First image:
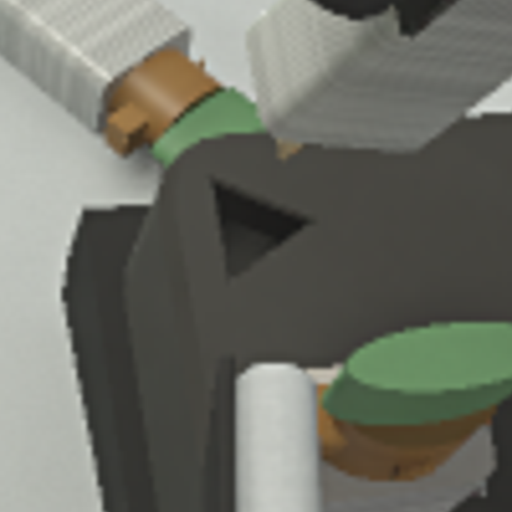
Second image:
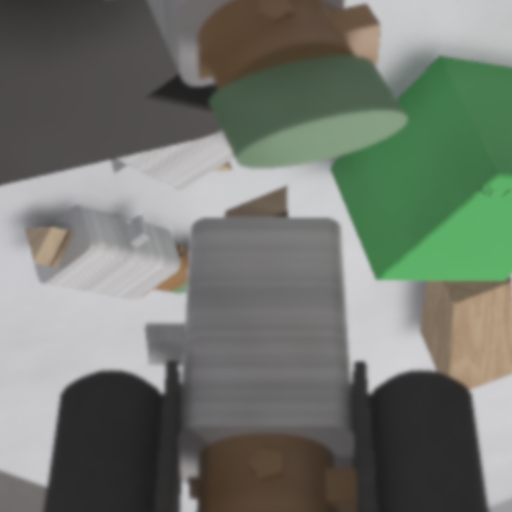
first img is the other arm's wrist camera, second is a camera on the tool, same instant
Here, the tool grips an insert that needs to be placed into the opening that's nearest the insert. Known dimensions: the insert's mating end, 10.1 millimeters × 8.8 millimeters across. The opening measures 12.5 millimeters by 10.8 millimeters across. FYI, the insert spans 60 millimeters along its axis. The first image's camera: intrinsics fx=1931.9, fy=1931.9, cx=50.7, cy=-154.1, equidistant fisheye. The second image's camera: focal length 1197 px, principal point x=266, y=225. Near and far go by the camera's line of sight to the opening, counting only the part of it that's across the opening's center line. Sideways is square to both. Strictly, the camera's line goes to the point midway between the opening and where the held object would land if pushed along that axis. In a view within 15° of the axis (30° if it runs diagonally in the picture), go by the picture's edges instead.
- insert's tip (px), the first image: x=295, y=120
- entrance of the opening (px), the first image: x=252, y=226
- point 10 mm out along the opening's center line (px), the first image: x=271, y=190
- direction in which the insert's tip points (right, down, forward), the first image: [-0.44, 0.54, 0.72]
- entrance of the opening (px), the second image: x=195, y=85
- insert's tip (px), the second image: x=266, y=209
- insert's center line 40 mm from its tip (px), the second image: x=266, y=457
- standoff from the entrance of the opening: 28.5 mm
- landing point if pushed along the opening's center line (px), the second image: x=206, y=81
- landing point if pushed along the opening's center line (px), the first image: x=238, y=230
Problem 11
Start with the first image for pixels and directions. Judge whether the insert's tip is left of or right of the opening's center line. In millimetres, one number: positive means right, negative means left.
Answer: -1.2
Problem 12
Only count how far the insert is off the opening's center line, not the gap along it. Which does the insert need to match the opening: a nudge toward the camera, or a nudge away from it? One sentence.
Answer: It needs a nudge away from the camera.
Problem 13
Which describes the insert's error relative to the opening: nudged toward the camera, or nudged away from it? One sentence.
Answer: It's nudged toward the camera.
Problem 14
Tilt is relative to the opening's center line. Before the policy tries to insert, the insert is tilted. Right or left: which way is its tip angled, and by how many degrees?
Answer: Left, 16 degrees
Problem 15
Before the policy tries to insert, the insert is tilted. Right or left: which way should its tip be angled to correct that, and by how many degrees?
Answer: Right, 16 degrees
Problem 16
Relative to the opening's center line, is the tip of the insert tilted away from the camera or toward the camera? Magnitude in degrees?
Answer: toward, 10 deg
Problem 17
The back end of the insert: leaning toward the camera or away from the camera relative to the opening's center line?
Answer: away
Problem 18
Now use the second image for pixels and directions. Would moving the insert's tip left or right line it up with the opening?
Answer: left
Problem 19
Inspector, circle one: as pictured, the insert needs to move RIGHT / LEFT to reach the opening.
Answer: Left
